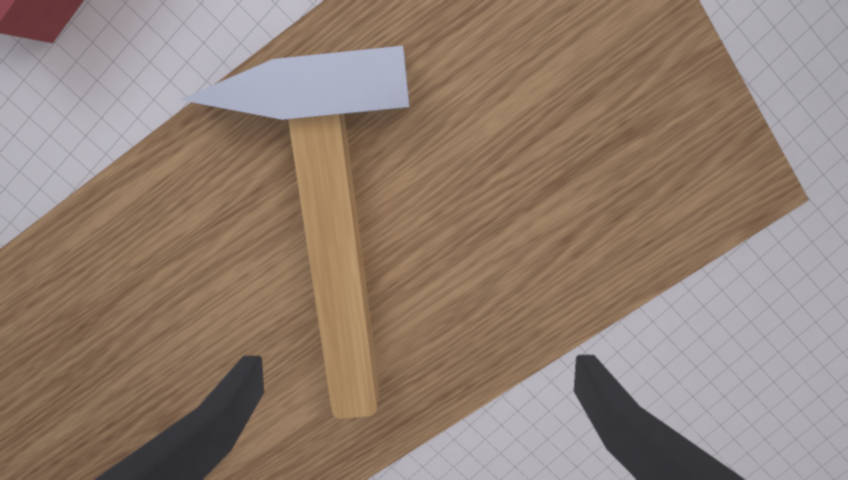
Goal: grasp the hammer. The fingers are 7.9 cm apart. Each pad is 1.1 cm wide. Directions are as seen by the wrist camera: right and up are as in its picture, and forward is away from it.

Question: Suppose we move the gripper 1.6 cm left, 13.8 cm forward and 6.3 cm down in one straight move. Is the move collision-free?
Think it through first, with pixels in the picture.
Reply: Path of the gripper's tip: [419, 375] to [390, 434]
Height above the table: 14.6 cm to 2.5 cm
Nothing is in the way.
Answer: Yes.

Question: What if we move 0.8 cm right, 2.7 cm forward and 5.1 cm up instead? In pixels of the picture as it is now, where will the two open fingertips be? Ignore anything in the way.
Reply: [314, 183] and [575, 183]

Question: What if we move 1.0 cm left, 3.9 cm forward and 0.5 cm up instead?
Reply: [267, 331] and [512, 330]
